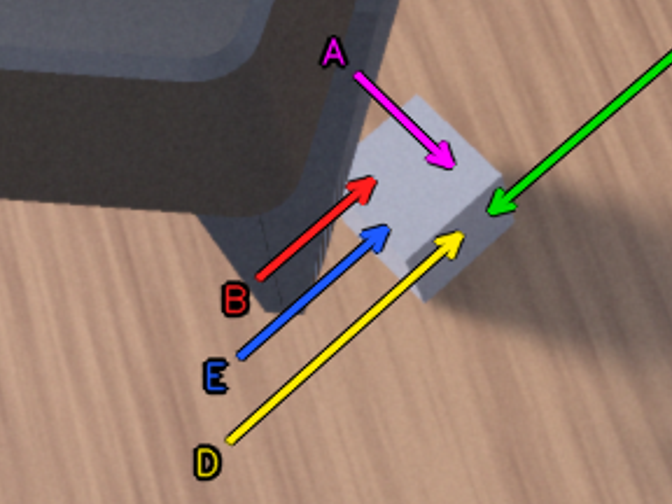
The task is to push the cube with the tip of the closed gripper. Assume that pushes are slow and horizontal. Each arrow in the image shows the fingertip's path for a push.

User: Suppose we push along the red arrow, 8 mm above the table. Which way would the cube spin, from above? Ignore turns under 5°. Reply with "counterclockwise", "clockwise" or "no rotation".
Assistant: clockwise
